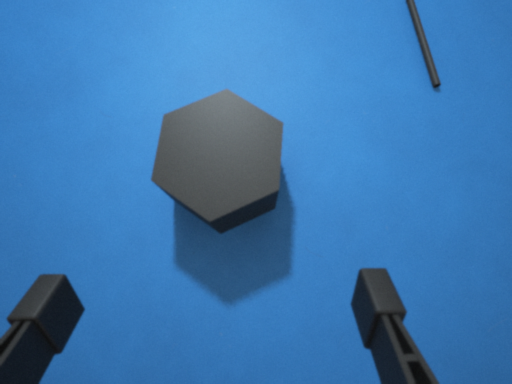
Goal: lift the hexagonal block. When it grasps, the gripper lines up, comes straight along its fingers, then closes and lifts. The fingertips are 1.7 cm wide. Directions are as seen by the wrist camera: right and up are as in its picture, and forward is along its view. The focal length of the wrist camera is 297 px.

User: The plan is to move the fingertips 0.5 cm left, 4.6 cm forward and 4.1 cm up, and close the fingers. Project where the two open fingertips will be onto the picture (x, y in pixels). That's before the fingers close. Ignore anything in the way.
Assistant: (122, 181) and (314, 177)

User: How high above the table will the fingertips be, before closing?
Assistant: 2.9 cm

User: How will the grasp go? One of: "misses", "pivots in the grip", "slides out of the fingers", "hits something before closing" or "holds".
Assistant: holds

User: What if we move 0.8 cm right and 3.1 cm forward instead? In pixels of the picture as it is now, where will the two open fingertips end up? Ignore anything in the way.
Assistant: (134, 269) and (347, 265)

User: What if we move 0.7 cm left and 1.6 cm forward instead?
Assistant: (82, 279) and (322, 274)
